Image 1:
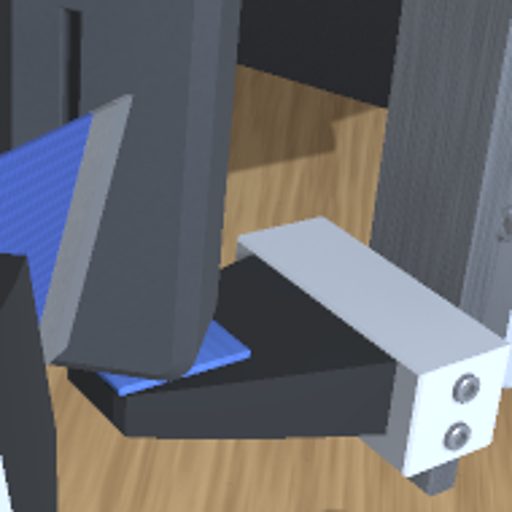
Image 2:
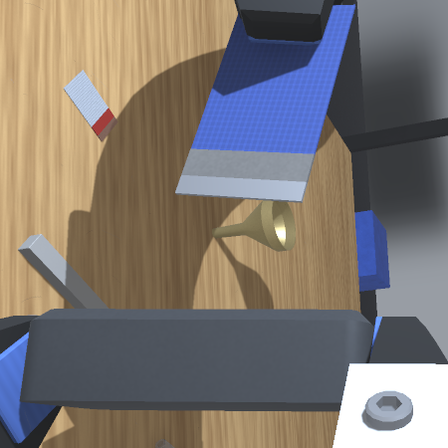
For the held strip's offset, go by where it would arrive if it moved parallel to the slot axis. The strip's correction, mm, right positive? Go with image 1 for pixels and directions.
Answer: -9.0 mm
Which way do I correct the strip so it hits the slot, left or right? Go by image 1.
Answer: left
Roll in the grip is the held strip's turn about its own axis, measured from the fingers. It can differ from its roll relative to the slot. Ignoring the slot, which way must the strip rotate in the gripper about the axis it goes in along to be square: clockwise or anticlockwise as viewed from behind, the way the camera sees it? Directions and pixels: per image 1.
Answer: anticlockwise
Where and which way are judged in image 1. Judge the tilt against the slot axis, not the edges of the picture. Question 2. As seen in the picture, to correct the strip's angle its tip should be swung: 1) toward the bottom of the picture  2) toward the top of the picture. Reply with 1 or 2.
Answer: 2
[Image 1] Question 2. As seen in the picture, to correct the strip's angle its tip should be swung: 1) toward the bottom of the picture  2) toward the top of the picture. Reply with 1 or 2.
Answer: 2
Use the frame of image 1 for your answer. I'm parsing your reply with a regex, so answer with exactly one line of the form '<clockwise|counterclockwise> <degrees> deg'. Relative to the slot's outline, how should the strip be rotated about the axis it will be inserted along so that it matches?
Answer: counterclockwise 10 deg
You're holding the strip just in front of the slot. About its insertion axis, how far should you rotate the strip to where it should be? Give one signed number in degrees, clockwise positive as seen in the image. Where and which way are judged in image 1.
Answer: -10°
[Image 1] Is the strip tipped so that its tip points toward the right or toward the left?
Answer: Its tip points toward the right.
